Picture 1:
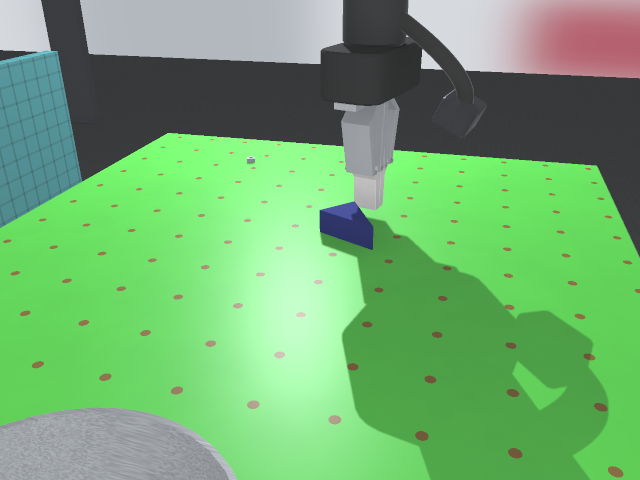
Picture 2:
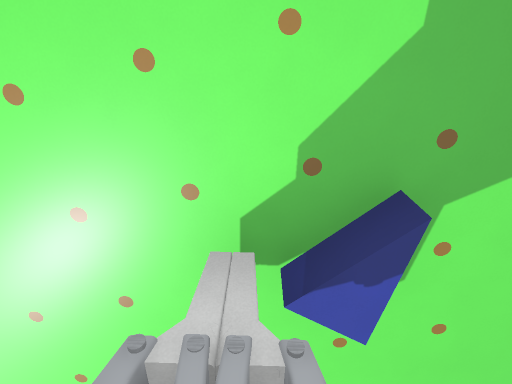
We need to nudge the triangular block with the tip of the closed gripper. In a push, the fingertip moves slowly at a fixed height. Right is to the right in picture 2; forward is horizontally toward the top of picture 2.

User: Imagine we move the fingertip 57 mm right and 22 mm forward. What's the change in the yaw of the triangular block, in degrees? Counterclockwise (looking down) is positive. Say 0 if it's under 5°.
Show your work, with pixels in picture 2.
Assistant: The push goes from [232, 276] to [381, 231].
In picture 2, it goes mostly right.
The center of mass is at [348, 274].
The push's line passes above the center of mass.
Pushing right, above the center of mass, turns it clockwise.
Answer: -28
